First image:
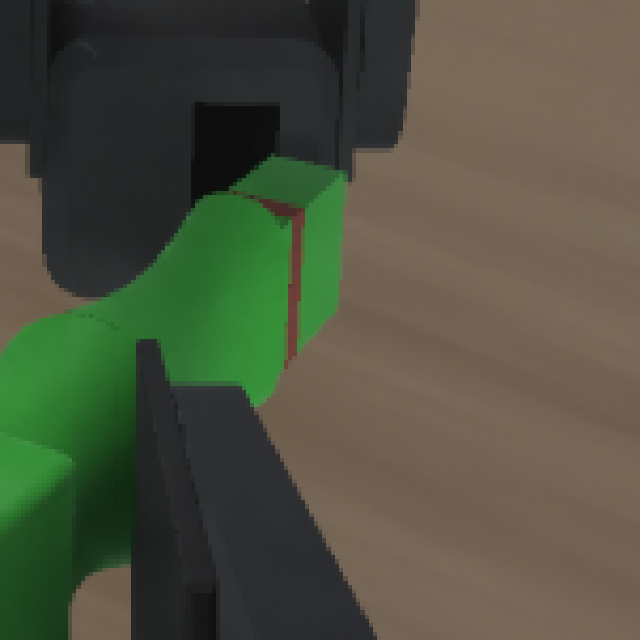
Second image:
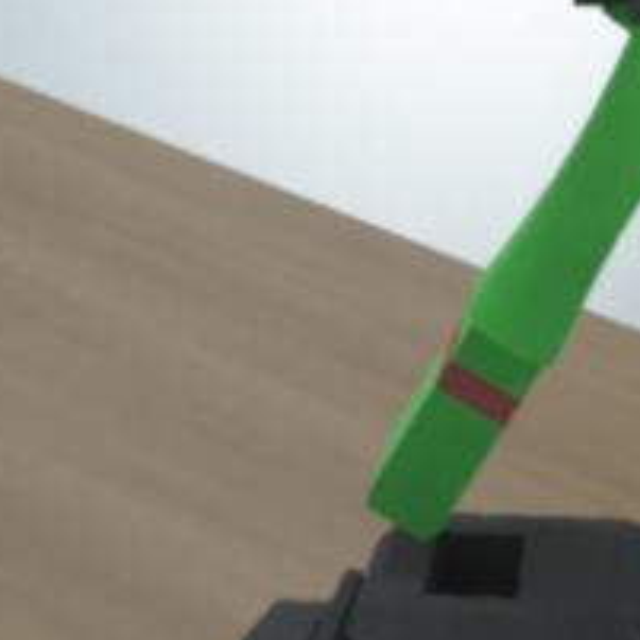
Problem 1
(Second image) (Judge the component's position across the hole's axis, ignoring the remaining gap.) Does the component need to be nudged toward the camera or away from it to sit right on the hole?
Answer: Toward it

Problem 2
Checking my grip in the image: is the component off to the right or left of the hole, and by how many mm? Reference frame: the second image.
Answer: Left, 6.3 mm

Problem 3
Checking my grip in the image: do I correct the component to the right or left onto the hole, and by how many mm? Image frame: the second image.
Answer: Right, 6.3 mm

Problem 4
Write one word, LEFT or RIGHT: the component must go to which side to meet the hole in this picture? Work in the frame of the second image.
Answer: RIGHT

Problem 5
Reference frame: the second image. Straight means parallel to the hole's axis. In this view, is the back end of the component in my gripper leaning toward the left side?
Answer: No

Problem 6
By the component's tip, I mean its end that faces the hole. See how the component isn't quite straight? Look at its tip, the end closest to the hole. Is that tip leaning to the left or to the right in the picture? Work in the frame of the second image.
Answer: Left

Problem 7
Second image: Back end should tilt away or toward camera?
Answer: away

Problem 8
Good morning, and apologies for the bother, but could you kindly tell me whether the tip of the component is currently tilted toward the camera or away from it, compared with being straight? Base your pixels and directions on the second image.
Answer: Away
